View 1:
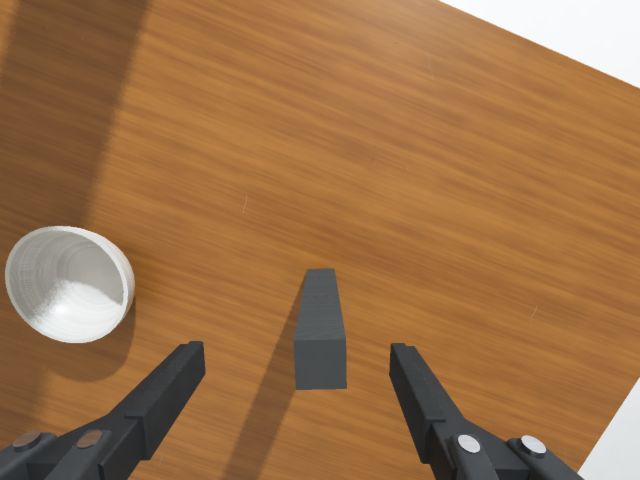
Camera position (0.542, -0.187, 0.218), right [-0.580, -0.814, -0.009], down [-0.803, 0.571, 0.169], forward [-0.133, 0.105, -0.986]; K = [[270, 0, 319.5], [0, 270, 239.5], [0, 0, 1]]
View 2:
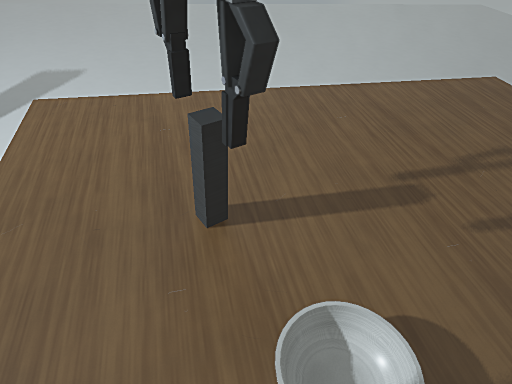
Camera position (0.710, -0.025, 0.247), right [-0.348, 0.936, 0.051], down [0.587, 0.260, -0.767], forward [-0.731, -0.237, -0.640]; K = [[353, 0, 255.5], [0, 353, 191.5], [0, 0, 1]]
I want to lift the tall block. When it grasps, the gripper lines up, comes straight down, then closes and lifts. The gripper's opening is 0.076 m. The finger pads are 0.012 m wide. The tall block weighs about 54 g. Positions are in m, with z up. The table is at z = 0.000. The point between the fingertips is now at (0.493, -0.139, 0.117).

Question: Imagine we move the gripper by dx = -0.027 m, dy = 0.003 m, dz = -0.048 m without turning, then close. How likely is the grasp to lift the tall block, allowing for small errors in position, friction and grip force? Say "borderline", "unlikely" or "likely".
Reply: borderline

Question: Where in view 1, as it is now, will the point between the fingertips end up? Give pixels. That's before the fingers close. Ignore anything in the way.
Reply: (326, 347)

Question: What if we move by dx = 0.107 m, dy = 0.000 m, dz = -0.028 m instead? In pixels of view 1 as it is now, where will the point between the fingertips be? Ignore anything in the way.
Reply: (164, 148)

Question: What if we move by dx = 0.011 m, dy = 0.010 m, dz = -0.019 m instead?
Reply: (269, 328)
